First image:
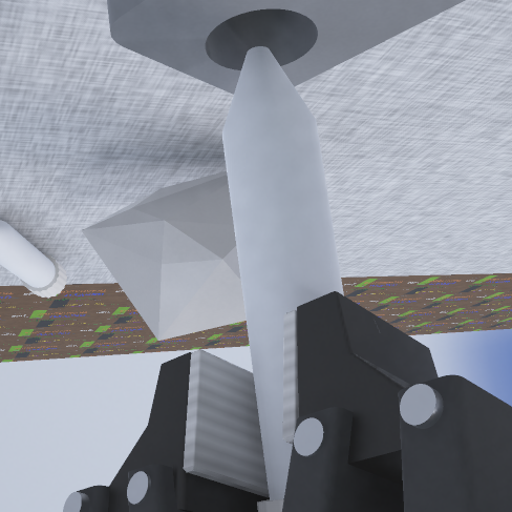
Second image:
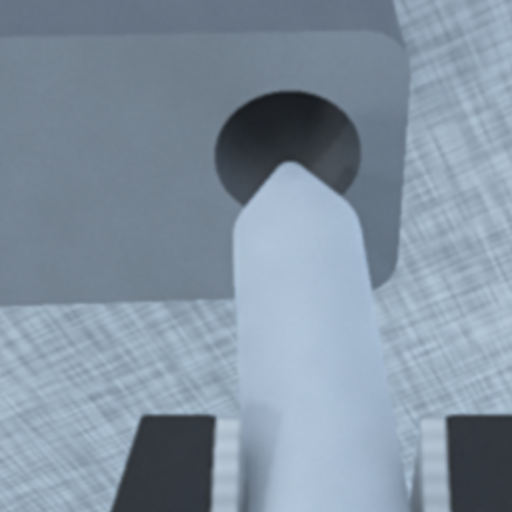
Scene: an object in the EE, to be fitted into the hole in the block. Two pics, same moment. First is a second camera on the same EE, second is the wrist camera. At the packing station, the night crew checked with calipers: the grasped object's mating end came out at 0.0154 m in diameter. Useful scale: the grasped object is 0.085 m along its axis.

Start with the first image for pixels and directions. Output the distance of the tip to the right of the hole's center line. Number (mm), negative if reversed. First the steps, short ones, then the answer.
Tip at (258, 52), hole at (261, 42)
Gap along the axis ≈ 2.4 mm
Pushed straight in, it lands at (256, 39)
Its miss has a component of 5.0 px to the left
Scale that way ≈ 6.0 px/mm
Offset = 5.0 / 6.0 = 0.8 mm
Final answer: -0.8
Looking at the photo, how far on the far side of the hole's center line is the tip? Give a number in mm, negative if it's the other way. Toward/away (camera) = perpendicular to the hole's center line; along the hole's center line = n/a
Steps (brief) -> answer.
The first image: tip at (258, 52), hole at (261, 42)
The second image: tip at (290, 175), hole at (288, 156)
Let g be the gap along the axis, d the offset away from the first image's camera, and s the offset to the right in the first image
s ≈ -0.8 mm
In the first image it looks 1.6 mm out along the axis: 0.87 g + 0.5 d = 1.6
In the second image it looks 2.3 mm out along the axis: 0.53 g - 0.65 d - 0.55 s = 2.3
Solving: g = 2.4 mm, d = -0.9 mm
Final answer: -0.9
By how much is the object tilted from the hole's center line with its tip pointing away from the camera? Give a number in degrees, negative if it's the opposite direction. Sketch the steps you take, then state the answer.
If it were straight, the object would be seen about 61° from end-on
It's seen about 60° from end-on
Its rear end leans 61 - 60 = 1° nearer to the camera, so its tip points further from the camera
Final answer: 1
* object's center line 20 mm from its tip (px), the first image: (274, 165)
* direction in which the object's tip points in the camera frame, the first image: [-0.14, -0.97, 0.21]
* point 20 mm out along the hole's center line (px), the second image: (297, 247)
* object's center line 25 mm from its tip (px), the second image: (303, 296)
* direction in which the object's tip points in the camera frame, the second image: [-0.09, -0.67, 0.74]
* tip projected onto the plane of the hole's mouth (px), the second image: (288, 165)
